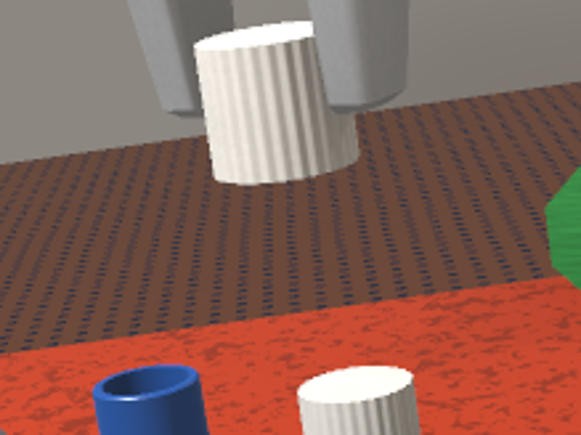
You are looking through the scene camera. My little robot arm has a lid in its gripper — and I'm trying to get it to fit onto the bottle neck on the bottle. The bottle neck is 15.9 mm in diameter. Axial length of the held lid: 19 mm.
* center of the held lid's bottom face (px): [286, 166]
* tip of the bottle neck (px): [145, 380]
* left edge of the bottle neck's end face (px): [91, 389]
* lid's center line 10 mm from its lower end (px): [276, 98]
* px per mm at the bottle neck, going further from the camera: 1.9
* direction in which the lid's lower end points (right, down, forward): [0.14, 0.96, 0.23]
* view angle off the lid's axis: 79 degrees
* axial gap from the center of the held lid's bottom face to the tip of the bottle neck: 28.3 mm
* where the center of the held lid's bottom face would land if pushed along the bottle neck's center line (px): [314, 353]
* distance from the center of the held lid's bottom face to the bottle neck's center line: 25.0 mm
